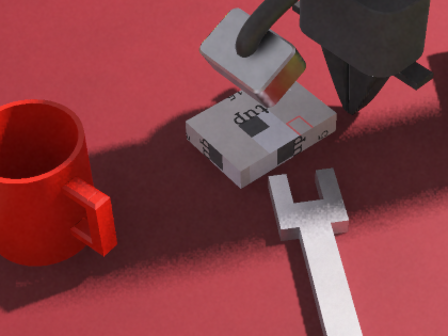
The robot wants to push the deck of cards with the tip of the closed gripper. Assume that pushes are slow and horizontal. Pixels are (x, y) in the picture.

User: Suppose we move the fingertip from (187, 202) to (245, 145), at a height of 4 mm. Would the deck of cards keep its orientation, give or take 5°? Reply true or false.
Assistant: true
